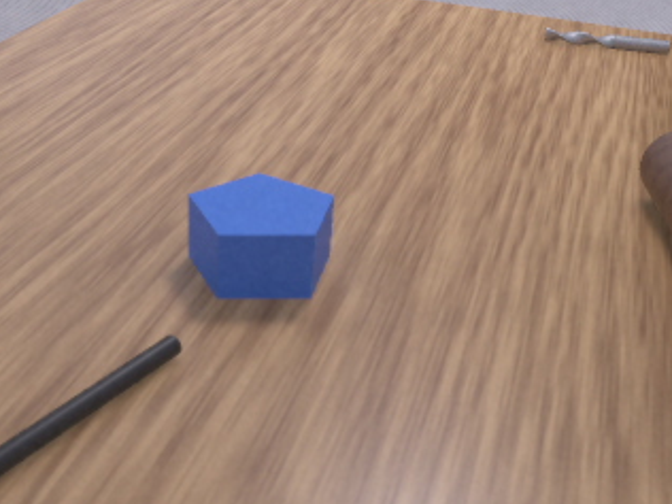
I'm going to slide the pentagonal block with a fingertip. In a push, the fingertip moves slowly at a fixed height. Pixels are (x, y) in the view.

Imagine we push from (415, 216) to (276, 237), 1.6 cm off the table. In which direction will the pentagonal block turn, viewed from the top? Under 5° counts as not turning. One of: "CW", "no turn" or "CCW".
CW

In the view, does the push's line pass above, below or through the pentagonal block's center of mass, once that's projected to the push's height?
Below it

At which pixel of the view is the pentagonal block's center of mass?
(262, 236)
